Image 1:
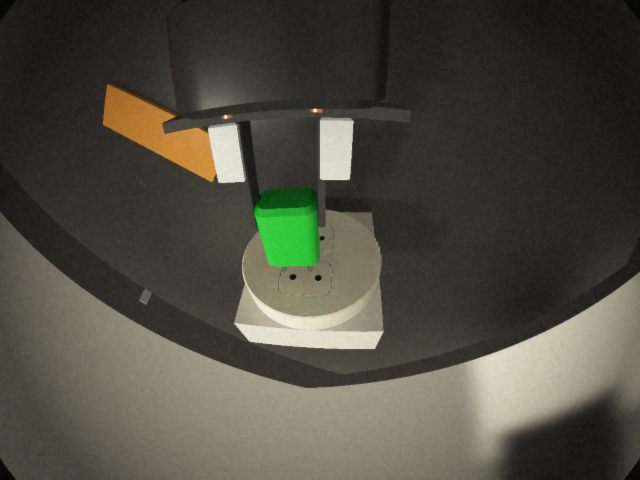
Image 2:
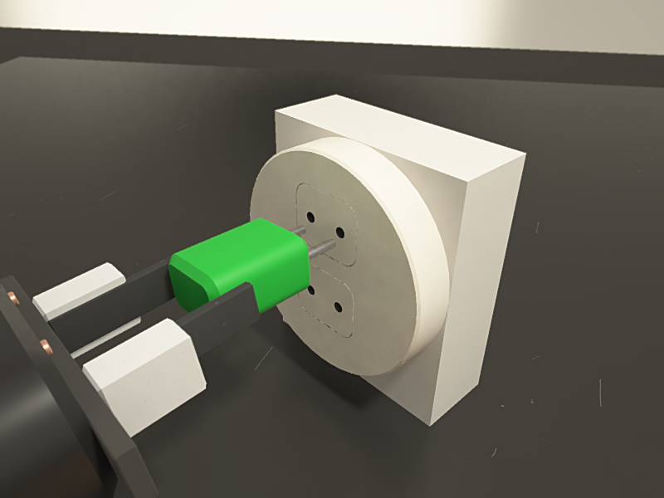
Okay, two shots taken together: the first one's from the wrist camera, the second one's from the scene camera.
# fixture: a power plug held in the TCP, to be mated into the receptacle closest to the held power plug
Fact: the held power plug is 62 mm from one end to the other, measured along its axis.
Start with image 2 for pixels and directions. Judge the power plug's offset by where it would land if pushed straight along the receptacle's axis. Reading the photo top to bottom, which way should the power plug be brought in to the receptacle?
Toward the top
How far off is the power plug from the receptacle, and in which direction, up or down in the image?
3.0 mm down
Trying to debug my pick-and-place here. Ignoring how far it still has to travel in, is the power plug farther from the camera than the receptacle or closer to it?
Closer
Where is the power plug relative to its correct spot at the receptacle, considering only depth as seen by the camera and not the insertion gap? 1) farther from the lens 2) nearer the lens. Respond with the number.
2
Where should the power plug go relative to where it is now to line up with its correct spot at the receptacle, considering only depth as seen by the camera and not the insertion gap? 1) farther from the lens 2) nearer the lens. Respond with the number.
1
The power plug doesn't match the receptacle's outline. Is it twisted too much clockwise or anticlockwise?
anticlockwise
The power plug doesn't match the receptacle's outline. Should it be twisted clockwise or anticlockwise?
clockwise
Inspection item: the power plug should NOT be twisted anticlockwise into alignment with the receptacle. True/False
True
